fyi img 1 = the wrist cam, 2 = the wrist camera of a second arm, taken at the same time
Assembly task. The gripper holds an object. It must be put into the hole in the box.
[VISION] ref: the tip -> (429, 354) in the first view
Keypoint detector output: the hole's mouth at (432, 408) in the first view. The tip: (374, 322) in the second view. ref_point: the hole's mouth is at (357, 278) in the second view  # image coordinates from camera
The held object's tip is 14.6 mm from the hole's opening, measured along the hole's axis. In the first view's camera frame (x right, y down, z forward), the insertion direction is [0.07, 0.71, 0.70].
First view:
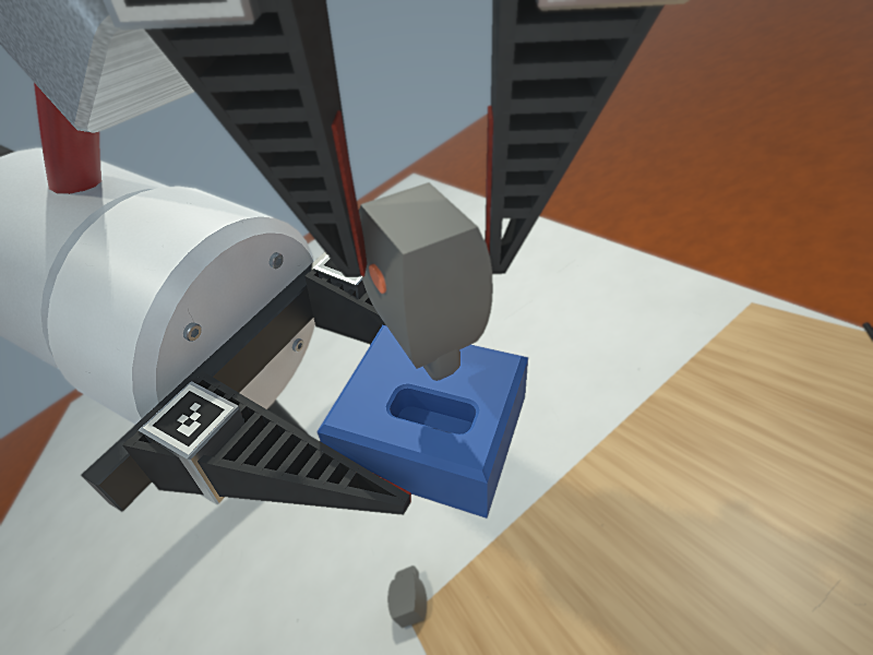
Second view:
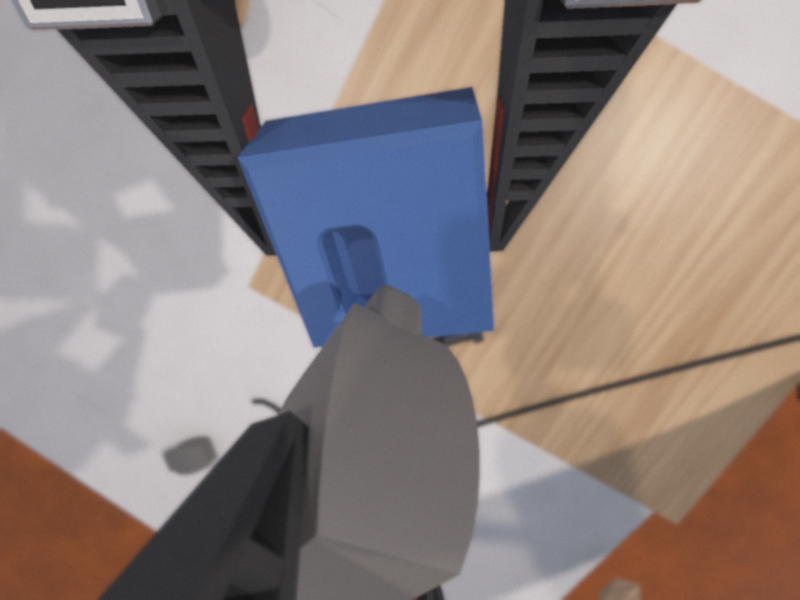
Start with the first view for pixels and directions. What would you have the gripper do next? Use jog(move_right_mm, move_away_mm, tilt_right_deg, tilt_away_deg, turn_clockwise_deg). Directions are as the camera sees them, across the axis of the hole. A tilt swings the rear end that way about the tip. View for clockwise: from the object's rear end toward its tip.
jog(-0.9, -4.9, -1, 1, -41)
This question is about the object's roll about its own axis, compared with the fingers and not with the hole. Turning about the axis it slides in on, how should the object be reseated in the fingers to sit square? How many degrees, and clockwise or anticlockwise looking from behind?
30 degrees clockwise
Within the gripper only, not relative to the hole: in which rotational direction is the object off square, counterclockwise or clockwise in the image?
Counterclockwise
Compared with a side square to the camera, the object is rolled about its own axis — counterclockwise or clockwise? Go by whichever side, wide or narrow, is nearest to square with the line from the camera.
Counterclockwise
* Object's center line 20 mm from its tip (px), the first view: (423, 291)
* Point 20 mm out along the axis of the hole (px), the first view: (425, 354)
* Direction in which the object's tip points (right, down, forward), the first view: [0.05, 0.70, 0.71]
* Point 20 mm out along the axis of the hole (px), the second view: (343, 354)
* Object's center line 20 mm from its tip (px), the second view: (363, 427)
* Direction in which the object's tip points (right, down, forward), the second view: [0.03, -0.65, 0.76]
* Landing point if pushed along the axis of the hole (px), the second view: (380, 270)
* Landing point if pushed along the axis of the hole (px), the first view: (434, 392)
